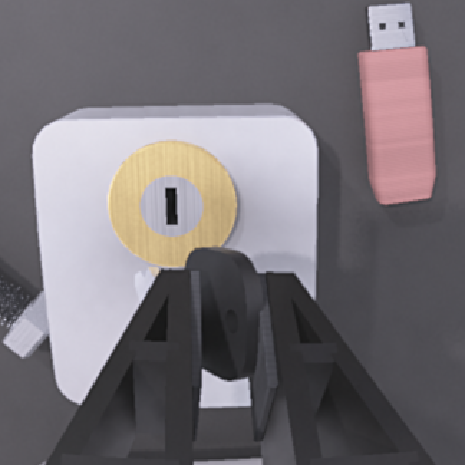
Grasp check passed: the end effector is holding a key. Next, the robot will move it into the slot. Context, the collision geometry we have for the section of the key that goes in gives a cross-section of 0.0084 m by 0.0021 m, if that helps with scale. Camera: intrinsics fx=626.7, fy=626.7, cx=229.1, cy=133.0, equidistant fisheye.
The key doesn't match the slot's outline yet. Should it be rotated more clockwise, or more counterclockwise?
It should be rotated more counterclockwise.
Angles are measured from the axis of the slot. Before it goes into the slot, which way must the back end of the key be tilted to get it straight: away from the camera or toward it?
The back end must be tilted 20° away from the camera.
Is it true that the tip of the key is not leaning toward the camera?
Yes
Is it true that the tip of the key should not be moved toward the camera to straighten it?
No
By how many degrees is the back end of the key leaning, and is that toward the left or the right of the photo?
25°, toward the right.
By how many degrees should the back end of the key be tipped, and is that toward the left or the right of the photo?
25°, toward the left.
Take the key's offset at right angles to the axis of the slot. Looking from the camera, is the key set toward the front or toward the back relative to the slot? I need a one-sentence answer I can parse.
It is set toward the back.
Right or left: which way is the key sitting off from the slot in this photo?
left
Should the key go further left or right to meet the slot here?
right
